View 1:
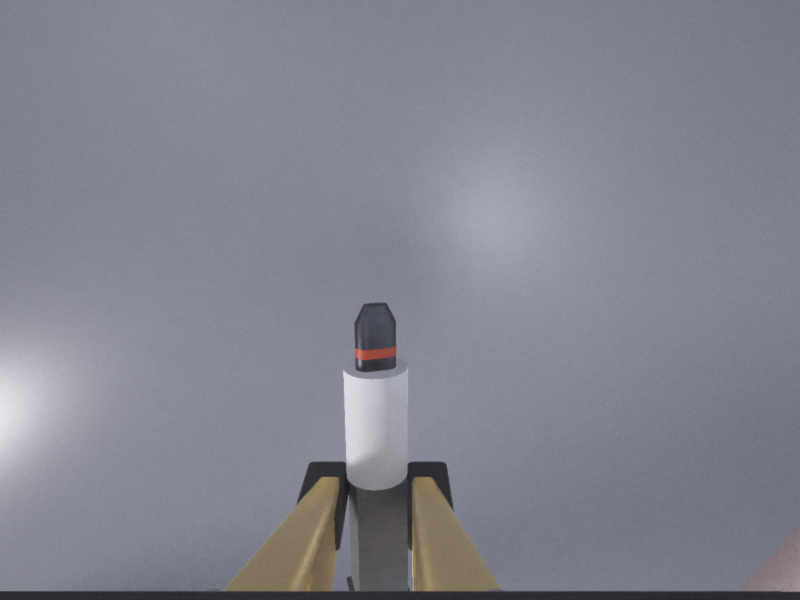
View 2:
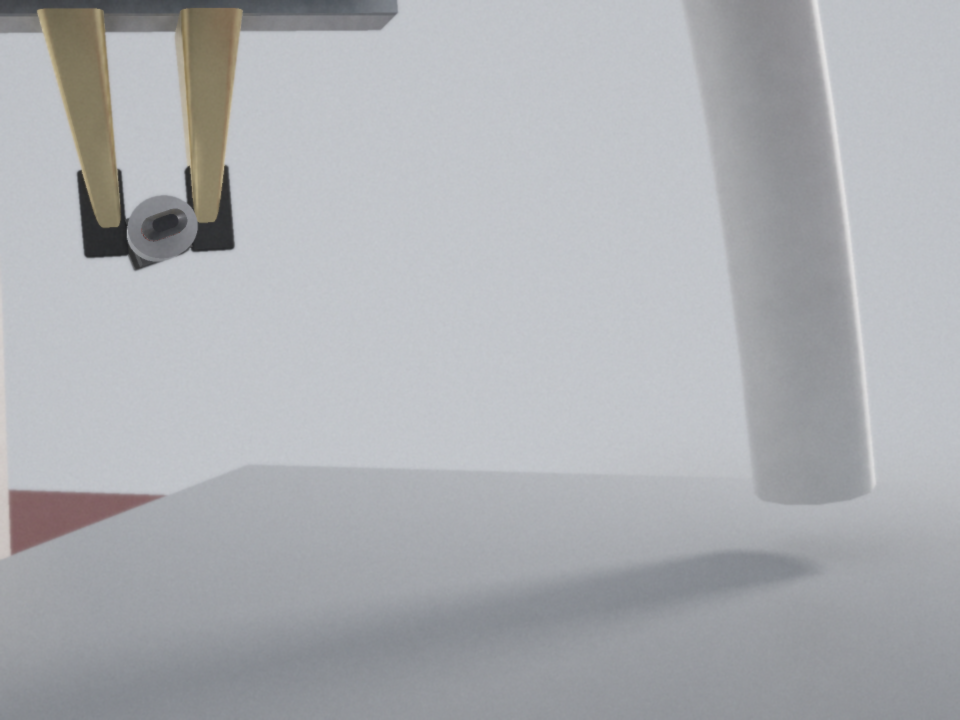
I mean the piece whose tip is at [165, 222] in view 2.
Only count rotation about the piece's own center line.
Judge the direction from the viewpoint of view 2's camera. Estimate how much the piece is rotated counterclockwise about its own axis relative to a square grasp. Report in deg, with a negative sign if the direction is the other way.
+16.5
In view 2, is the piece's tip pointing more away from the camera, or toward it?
Toward
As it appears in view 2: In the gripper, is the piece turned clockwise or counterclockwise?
Counterclockwise
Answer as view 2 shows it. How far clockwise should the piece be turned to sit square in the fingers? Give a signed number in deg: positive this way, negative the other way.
+16.5
